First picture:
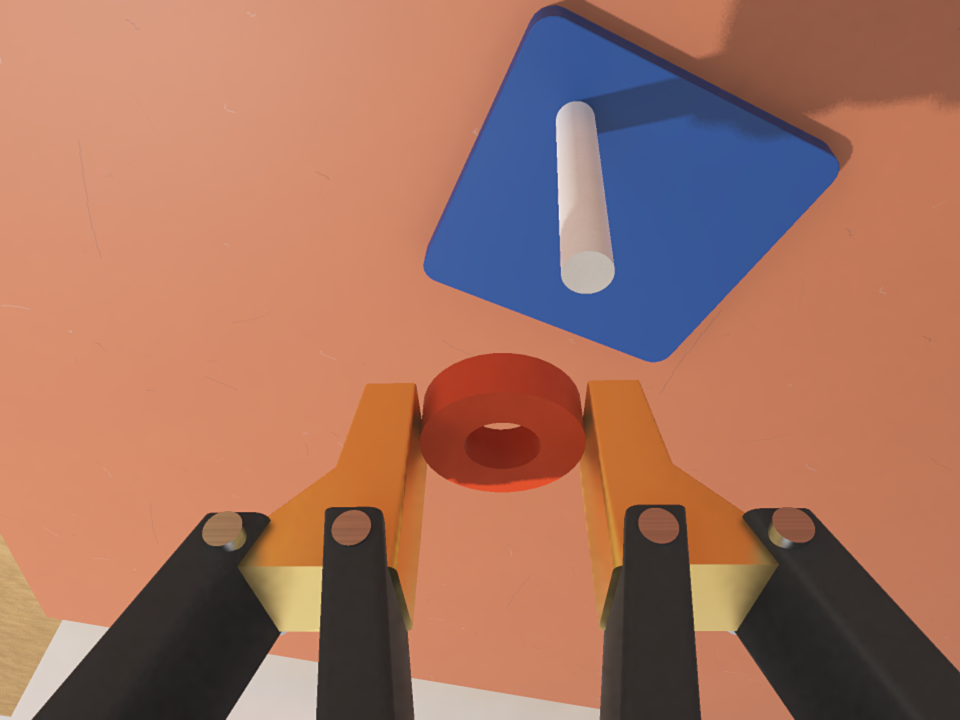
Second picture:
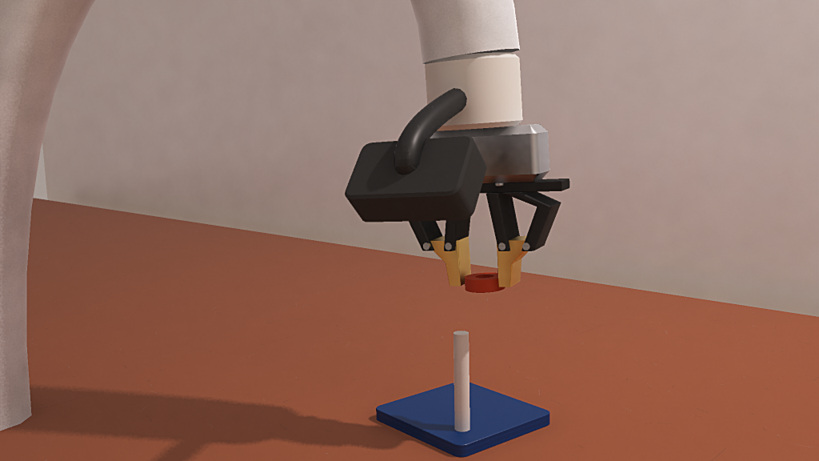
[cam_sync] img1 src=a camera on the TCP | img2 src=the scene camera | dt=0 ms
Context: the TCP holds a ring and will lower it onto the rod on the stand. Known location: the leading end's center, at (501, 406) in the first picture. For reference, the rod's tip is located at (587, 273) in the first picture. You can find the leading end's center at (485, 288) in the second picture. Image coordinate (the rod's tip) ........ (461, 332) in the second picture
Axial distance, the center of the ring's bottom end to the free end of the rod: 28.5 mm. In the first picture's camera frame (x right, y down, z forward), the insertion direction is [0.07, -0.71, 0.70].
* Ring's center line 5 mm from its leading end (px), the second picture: (484, 280)
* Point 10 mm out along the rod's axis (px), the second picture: (460, 317)
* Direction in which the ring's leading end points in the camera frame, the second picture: [0.07, 0.99, 0.13]
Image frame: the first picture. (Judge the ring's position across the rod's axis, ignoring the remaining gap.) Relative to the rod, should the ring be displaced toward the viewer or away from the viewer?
Toward the viewer
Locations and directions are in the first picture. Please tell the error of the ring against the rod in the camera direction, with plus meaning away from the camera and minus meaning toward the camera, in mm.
+4.6 mm
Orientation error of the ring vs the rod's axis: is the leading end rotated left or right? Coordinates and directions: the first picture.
Left
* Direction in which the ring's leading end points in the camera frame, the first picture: [0.01, -0.72, 0.70]
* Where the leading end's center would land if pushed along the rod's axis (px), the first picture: (508, 294)
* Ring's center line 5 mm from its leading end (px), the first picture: (502, 431)
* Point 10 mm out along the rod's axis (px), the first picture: (590, 308)
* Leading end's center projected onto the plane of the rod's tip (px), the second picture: (485, 332)
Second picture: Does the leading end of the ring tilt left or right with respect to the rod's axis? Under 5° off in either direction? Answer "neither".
neither
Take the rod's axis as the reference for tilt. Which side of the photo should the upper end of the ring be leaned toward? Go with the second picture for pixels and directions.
The right.
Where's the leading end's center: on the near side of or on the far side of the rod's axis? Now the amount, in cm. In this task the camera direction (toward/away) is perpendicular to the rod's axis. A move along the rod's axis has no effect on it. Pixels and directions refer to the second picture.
0.05 cm to the near side
